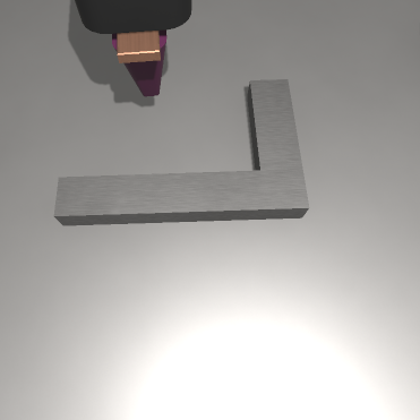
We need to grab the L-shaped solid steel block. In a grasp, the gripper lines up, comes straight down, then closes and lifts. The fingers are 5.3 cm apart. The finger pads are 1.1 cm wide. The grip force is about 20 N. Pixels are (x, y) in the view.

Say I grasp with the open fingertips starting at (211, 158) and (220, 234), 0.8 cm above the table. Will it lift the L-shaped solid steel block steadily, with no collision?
Yes.
